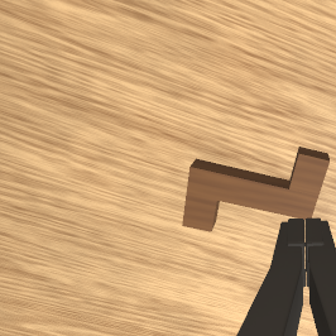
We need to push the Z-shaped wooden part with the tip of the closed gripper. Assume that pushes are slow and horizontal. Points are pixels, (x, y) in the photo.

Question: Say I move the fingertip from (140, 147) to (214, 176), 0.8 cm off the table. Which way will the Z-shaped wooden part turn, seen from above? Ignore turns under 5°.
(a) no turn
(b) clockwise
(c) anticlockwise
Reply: a
